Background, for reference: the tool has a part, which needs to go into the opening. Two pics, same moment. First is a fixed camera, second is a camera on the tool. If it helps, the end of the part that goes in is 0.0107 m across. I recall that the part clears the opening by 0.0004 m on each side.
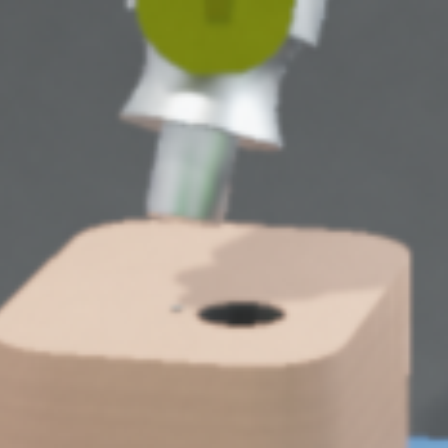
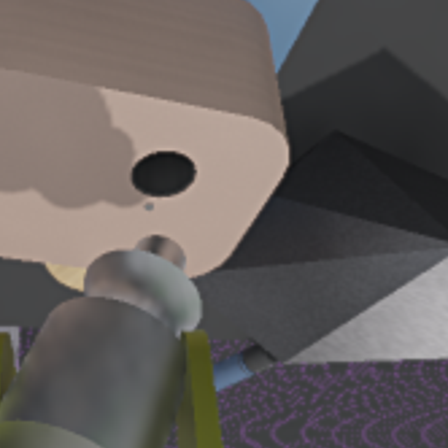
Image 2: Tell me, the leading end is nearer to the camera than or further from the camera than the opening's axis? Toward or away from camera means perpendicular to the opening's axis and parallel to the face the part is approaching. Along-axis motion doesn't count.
further
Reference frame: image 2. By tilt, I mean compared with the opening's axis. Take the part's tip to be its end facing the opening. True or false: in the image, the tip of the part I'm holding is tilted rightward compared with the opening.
True
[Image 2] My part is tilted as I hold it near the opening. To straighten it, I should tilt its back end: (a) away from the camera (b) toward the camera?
a
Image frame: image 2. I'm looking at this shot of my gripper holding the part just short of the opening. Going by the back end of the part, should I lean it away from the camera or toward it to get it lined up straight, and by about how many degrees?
Away from the camera, 14.5°
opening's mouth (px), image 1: [241, 314]
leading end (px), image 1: [183, 220]
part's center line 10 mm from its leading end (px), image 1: [197, 149]
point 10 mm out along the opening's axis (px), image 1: [240, 244]
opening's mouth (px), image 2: [163, 175]
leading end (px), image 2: [160, 256]
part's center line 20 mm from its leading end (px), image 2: [128, 327]
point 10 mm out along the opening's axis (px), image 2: [166, 216]
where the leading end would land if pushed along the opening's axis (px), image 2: [157, 202]
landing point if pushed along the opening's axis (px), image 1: [184, 313]
